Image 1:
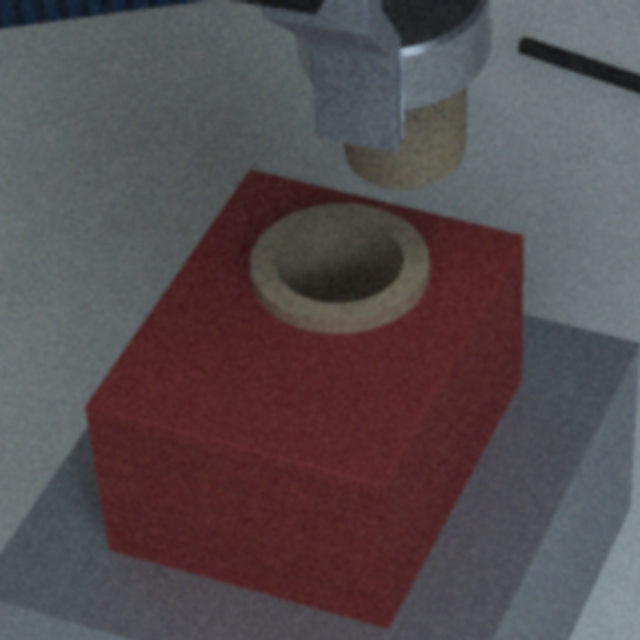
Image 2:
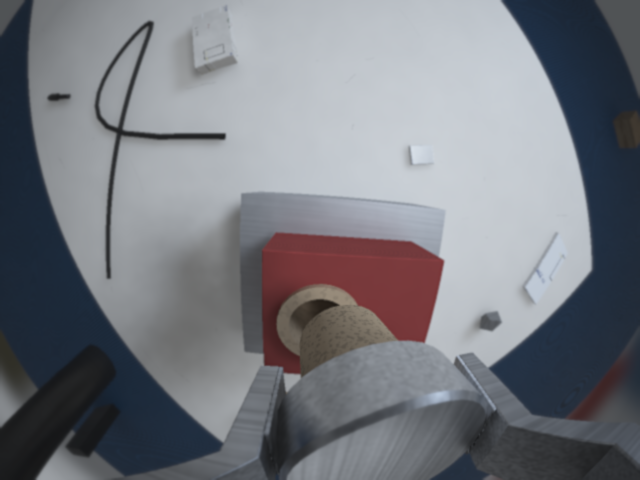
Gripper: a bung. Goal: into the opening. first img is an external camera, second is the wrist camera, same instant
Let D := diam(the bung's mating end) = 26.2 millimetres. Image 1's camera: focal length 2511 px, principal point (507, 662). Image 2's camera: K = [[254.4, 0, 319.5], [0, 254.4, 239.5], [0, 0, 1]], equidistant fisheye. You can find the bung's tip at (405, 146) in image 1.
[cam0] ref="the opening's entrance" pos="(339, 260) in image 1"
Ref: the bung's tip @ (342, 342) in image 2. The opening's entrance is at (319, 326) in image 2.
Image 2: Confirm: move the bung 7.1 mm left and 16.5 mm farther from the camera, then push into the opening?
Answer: No. Swing the bung's rear end 6° left, pivoting on its tip. Then make that move, and push it straight in.
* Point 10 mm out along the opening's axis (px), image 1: (337, 223)
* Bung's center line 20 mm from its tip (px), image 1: (397, 68)
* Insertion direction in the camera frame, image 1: [0.00, 0.65, 0.76]
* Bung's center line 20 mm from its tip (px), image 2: (362, 392)
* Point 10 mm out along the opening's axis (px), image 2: (320, 339)
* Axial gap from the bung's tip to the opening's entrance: 37.2 mm
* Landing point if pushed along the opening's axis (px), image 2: (332, 290)
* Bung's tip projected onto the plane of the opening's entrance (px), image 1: (410, 291)

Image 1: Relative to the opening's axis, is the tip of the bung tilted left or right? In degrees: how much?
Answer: 3° right

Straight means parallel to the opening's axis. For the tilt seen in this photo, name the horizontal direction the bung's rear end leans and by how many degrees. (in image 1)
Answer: Left, 3°
